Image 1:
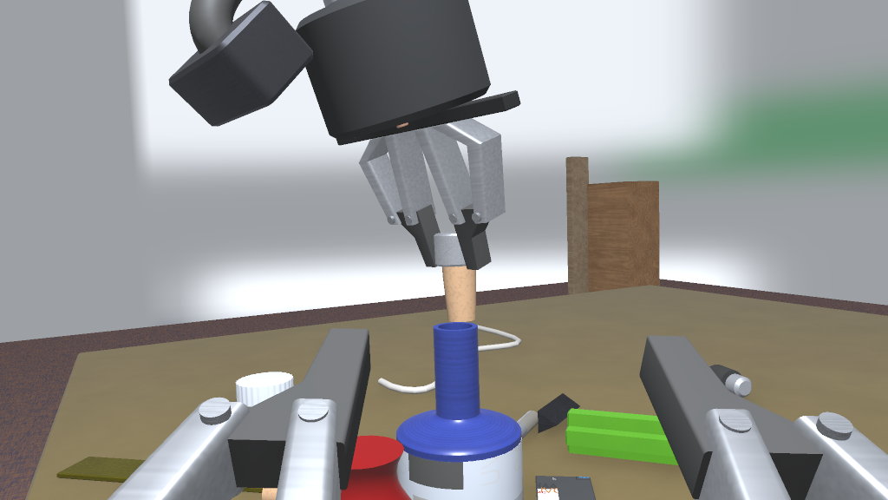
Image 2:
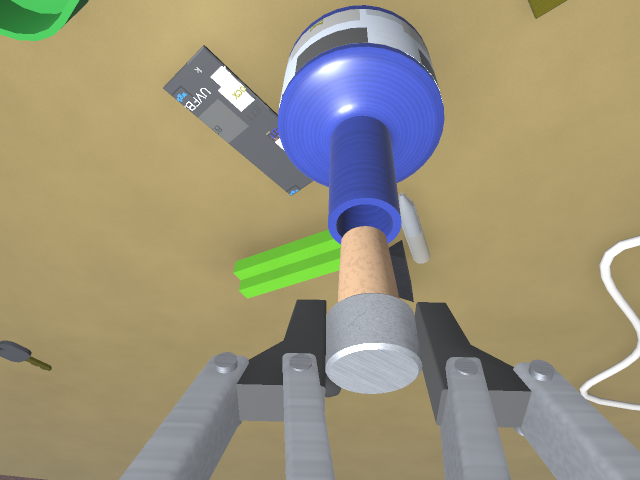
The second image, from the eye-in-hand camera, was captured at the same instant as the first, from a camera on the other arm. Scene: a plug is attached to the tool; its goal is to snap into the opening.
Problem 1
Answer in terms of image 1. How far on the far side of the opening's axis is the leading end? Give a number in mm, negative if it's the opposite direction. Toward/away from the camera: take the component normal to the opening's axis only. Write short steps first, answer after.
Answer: Image 1: leading end at (462, 319), opening at (455, 326)
Image 2: leading end at (364, 242), opening at (364, 225)
Let g be the gap along the axis, d the offset away from image 1's camera, and s the offset to the right in image 1
s ≈ 3.4 mm
In image 1 it looks 3.3 mm out along the axis: 0.98 g + 0.19 d = 3.3
In image 2 it looks -0.4 mm across the axis (right is positive): 0.66 d - 0.75 s = -0.4
Solving: g = 2.7 mm, d = 3.3 mm
Final answer: 3.3
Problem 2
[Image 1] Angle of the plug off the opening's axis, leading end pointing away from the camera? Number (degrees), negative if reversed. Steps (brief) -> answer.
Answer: If it were straight, the plug would be seen about 79° from end-on
It's seen about 80° from end-on
Its rear end leans 80 - 79 = 1° farther from the camera, so its leading end points closer to the camera
Final answer: -1
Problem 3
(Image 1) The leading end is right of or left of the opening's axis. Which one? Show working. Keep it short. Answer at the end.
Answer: Leading end at (462, 319), opening at (455, 326)
Gap along the axis ≈ 2.7 mm
Pushed straight in, it lands at (462, 324)
Its miss has a component of 6.9 px right
Scale that way ≈ 2.03 px/mm
Offset = 6.9 / 2.03 = 3.4 mm
Final answer: right
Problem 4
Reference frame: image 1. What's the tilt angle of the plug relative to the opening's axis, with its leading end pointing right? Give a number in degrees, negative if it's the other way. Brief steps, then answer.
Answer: Leading end at (462, 319)
30 mm back along its center line: (458, 259)
If it were straight, that would be at (460, 259)
The difference has a component of 1.7 px left
At about 2.03 px/mm, that's 1.7 / 2.03 = 0.8 mm
Its rear end leans asin(0.8 / 30) = 2° that way, so its leading end points right
Final answer: 2
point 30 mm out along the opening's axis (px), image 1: (453, 265)
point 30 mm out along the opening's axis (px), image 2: (368, 308)
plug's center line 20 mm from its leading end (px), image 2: (367, 295)
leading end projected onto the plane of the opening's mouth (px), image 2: (363, 236)
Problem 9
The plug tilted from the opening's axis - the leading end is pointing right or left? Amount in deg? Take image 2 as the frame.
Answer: 1° left
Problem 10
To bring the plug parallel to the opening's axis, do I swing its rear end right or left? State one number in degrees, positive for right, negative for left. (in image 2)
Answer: -1
